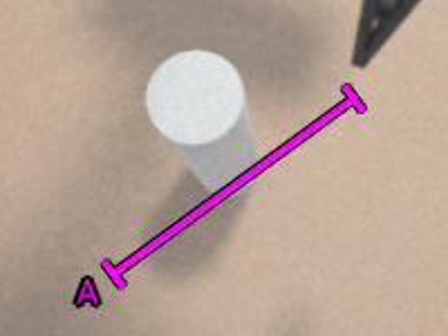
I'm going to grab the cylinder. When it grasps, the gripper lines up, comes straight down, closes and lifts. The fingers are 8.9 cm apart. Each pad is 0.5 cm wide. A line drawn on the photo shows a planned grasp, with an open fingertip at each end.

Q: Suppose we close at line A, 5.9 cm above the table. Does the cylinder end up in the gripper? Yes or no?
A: No
